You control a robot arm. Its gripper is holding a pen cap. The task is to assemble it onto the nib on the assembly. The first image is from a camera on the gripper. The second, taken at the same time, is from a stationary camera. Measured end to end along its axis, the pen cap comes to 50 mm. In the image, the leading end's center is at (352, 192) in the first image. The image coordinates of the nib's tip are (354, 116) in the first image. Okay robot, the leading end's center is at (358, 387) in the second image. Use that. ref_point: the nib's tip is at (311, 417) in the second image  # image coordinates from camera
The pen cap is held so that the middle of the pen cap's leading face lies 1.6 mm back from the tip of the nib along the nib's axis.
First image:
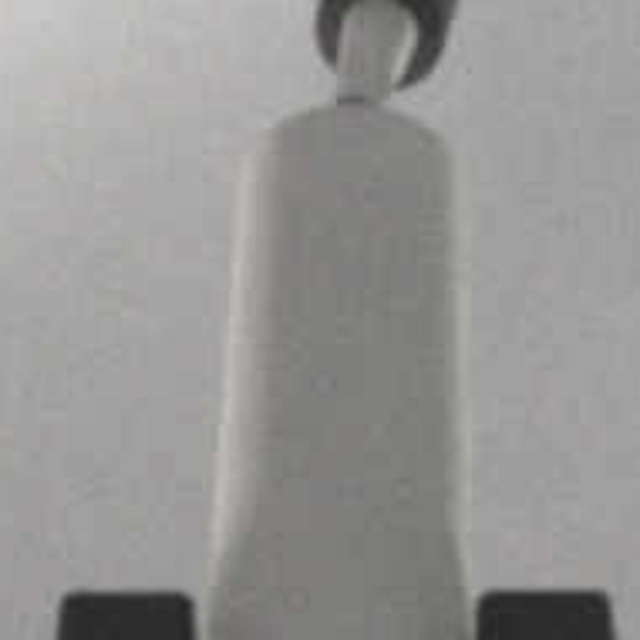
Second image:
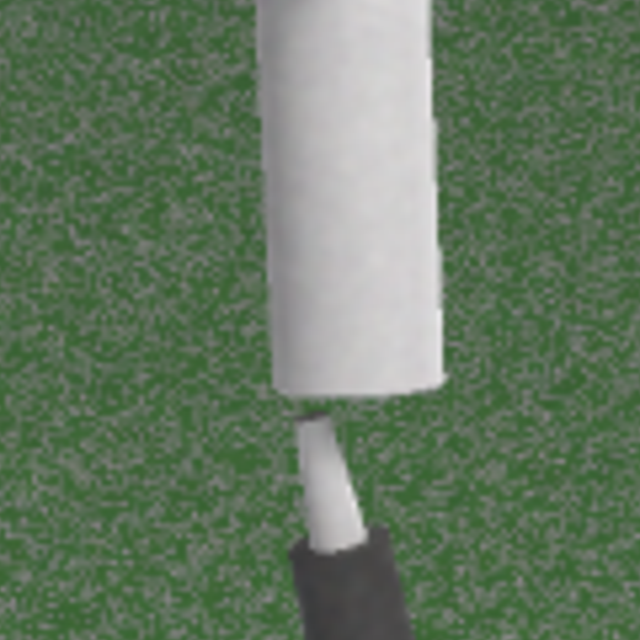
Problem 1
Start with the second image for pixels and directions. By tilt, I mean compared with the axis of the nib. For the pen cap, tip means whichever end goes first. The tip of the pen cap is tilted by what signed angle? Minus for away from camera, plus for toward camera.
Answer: +8°
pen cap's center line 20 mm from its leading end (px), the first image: (345, 421)
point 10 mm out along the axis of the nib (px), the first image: (329, 200)
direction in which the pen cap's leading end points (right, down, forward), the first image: [0.02, -0.81, 0.58]
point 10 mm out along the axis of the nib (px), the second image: (286, 304)
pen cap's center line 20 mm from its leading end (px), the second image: (348, 149)
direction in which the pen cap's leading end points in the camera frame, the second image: [0.04, 0.97, 0.22]
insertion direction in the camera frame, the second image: [0.19, 0.92, 0.35]
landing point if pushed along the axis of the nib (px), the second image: (362, 405)
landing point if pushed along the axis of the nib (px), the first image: (356, 179)
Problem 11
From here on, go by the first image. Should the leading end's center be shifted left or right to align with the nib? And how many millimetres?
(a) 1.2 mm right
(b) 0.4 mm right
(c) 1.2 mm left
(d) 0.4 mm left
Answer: c
